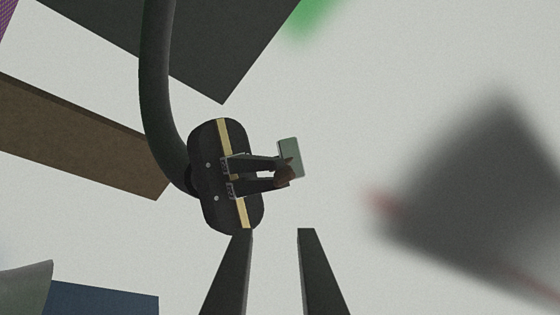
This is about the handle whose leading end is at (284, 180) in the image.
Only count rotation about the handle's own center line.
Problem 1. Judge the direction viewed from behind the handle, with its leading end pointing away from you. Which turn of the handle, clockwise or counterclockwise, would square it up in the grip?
Counterclockwise

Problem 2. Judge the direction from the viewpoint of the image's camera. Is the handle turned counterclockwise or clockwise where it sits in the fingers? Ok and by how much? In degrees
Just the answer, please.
16 degrees counterclockwise

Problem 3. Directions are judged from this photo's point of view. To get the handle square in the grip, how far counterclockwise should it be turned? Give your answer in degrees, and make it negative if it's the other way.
-16

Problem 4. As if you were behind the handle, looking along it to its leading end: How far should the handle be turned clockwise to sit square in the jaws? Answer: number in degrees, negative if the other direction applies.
-16

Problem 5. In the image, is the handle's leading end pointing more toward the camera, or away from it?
Toward
